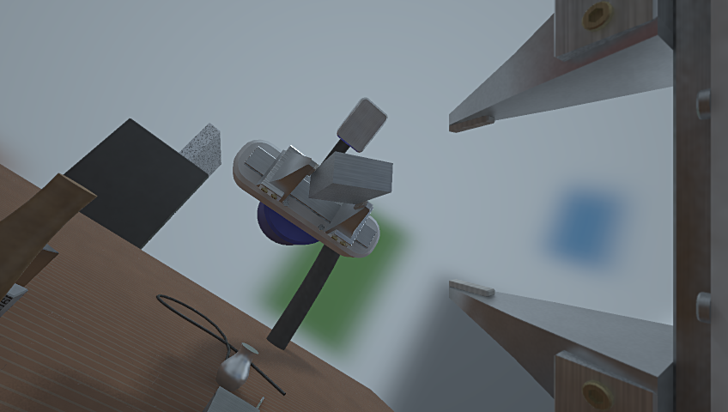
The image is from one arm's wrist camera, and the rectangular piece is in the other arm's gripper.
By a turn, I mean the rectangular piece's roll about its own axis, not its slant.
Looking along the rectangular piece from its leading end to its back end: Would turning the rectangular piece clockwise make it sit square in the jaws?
yes
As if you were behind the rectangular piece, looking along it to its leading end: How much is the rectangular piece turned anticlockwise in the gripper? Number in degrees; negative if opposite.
-28
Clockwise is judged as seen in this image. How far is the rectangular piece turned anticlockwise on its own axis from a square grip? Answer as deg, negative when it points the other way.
+28
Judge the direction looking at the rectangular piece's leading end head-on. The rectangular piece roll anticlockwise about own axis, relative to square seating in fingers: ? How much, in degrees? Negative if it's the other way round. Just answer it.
+28
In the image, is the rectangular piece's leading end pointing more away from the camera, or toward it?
toward
